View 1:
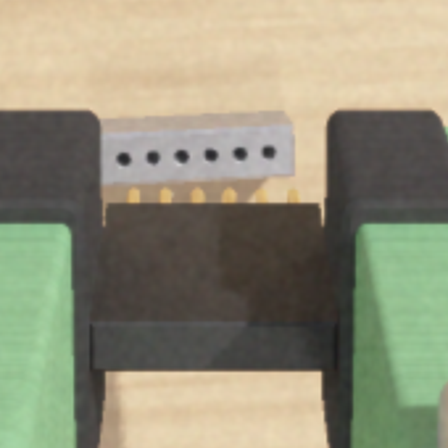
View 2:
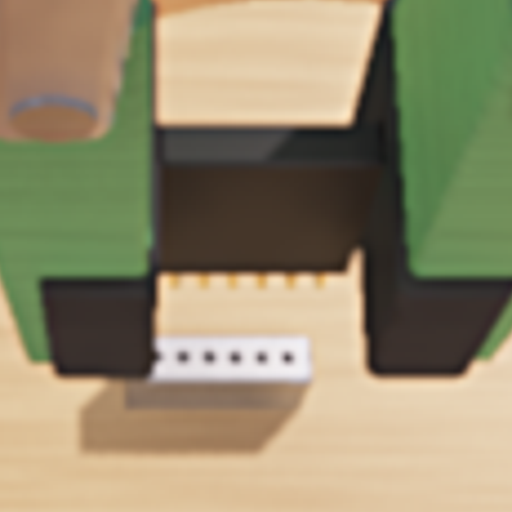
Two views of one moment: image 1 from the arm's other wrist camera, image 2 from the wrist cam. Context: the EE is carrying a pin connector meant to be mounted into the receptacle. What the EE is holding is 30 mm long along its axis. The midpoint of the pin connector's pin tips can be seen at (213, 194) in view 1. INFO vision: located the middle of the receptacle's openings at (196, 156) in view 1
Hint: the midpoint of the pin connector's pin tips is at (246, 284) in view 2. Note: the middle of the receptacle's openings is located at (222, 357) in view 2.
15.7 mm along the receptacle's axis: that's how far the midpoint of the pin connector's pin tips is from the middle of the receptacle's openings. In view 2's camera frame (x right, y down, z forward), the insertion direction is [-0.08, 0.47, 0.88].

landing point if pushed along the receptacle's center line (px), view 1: (196, 155)
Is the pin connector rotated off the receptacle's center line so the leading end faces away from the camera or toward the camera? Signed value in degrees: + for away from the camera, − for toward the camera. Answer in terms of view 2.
8
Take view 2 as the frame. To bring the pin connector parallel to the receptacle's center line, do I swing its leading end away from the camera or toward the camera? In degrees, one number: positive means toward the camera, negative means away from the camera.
8
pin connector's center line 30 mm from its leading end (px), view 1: (213, 345)
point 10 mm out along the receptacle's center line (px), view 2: (237, 312)
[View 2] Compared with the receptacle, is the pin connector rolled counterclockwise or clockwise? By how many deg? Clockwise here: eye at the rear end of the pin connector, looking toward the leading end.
clockwise, 1°
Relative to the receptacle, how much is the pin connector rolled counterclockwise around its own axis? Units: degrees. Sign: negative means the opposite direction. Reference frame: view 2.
-1
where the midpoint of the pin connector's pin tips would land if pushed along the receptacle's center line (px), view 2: (222, 356)
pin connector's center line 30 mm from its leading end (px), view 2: (270, 144)
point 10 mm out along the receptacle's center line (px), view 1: (207, 180)
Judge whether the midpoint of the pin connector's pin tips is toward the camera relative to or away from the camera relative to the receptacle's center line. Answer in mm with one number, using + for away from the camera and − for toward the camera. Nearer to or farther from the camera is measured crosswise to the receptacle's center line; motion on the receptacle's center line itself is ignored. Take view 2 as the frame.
0.1
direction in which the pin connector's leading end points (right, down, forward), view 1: [0.00, -0.27, 0.96]
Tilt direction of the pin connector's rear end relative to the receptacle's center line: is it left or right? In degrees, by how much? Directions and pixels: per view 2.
left, 3°
